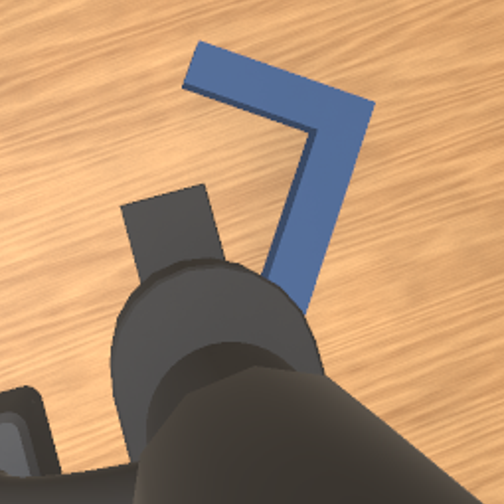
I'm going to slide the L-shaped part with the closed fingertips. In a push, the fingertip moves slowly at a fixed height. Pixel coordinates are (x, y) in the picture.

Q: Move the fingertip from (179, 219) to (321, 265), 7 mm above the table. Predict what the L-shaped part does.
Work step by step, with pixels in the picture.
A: In the picture, it goes mostly right.
The center of mass is at (290, 162).
The push's line passes below the center of mass.
Pushing right, below the center of mass, turns it counterclockwise.
Answer: It slides, and turns counterclockwise by about 25° (seen from above).
